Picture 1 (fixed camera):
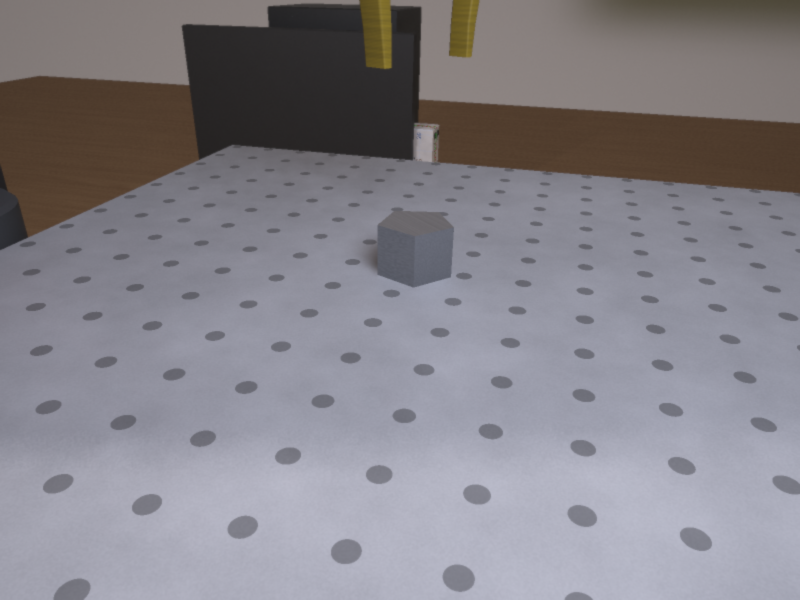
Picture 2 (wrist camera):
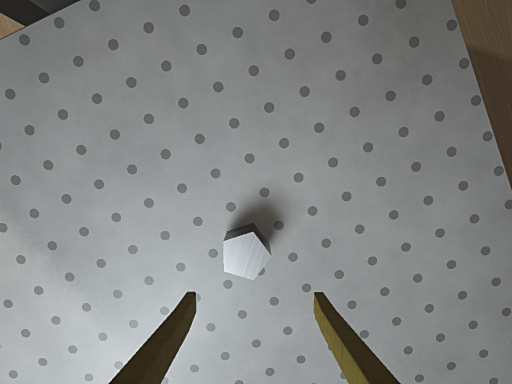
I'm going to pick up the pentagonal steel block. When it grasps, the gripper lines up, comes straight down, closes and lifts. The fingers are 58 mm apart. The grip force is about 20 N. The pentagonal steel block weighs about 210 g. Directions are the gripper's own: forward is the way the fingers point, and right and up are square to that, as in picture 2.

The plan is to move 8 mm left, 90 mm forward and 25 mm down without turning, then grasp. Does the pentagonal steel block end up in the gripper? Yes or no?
No

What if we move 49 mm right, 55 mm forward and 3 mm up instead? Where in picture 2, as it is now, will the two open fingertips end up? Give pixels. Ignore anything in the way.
(284, 256) and (369, 256)

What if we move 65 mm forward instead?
(214, 255) and (295, 255)

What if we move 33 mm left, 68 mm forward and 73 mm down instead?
(173, 346) and (249, 346)

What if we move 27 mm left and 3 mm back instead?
(139, 305) and (259, 305)
